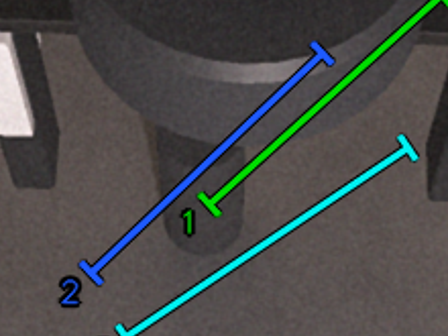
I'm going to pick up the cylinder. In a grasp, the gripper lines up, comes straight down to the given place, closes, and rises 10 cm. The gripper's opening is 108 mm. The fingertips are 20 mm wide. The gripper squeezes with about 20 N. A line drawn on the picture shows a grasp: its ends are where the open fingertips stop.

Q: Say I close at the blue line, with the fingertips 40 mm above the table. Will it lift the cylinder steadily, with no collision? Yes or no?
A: Yes
